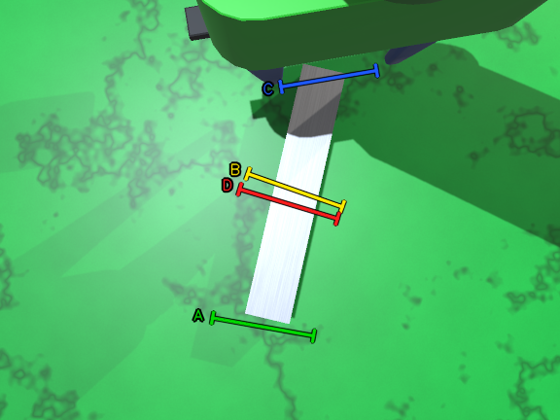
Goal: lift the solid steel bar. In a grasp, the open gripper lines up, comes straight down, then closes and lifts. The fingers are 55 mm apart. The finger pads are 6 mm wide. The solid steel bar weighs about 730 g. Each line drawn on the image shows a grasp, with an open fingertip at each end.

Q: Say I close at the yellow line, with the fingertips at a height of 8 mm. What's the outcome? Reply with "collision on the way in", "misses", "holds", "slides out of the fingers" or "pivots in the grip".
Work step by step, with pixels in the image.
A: Open fingertips: (247, 173) and (342, 206)
Way in: clear.
The fingers overlap it by 23 mm from their tips.
Width at the pads: 23 mm
Once gripped, the pads press on it about 5° from head-on.
Weight: about 730 g
Center of mass: (295, 191), 1 mm horizontally from the middle of where it's gripped
The pads can hold that.
Answer: holds
